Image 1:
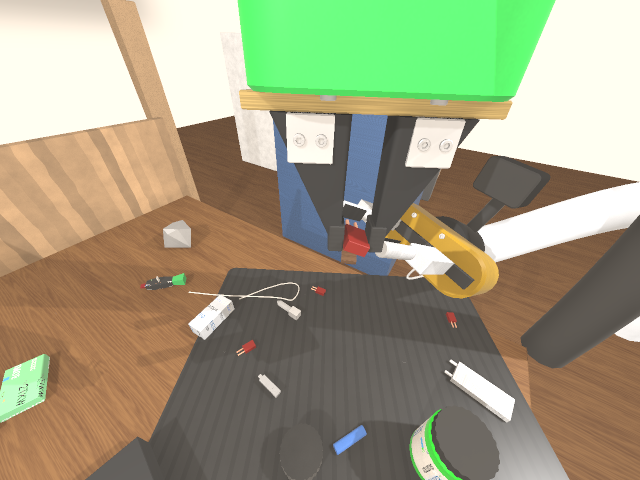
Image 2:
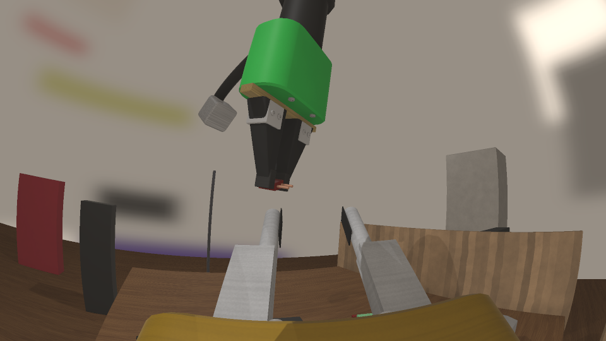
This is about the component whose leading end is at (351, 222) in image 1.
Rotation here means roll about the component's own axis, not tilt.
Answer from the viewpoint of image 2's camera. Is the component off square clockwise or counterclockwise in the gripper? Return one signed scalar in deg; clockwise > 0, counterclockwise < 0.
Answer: -20
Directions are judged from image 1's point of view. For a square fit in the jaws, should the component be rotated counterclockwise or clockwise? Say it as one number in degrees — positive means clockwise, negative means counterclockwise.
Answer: -20
